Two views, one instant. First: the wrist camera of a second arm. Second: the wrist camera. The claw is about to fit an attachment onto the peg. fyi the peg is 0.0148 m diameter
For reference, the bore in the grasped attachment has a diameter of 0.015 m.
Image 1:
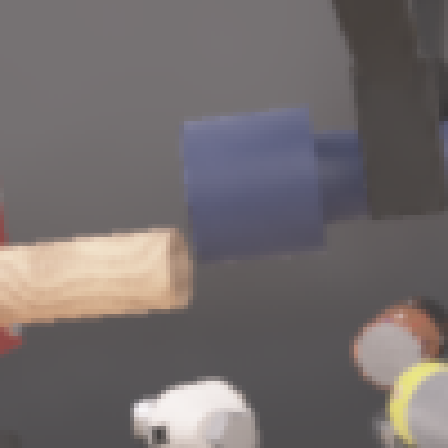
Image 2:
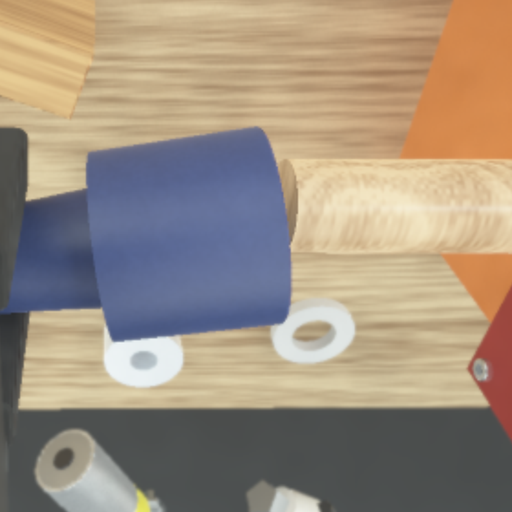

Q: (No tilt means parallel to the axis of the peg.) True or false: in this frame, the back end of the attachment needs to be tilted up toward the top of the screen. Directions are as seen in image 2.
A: True
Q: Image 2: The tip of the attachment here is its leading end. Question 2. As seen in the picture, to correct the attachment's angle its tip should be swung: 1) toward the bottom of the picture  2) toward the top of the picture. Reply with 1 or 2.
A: 1
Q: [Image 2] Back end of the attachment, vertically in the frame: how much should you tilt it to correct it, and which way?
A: 8°, up
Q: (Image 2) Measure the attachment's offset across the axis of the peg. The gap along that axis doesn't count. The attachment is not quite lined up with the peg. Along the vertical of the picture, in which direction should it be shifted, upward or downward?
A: Upward
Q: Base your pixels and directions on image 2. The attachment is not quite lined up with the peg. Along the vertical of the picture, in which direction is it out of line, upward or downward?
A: Downward
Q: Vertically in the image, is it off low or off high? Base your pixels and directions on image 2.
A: Low
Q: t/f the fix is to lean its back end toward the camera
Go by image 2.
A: true
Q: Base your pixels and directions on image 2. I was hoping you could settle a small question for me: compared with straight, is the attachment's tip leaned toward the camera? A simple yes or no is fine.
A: Yes
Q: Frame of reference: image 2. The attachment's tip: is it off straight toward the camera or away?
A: Toward, by 6°.
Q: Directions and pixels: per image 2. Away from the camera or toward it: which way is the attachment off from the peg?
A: toward
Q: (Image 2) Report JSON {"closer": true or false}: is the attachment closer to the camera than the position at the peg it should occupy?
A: {"closer": true}
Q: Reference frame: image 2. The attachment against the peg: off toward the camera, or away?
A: toward the camera
